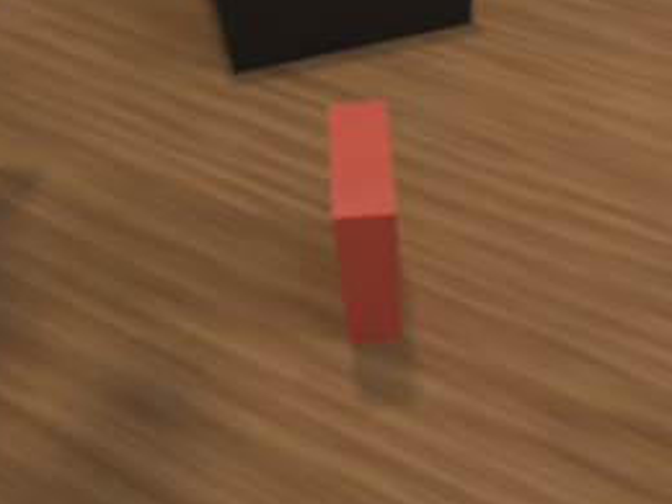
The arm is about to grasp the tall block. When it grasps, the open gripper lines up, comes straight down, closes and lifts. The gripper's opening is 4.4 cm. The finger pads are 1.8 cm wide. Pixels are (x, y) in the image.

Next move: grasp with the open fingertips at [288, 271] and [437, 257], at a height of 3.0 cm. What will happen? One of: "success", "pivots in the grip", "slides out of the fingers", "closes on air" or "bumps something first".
success
